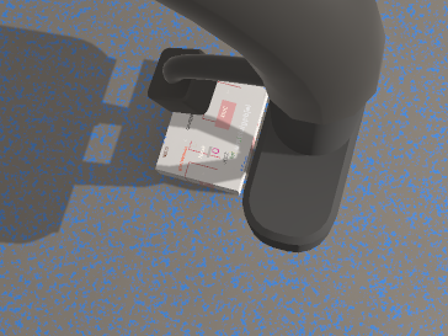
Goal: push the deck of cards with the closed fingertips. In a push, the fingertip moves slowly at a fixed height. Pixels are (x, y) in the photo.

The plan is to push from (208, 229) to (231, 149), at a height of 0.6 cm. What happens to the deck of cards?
It slides, and turns counterclockwise by about 10° (seen from above).
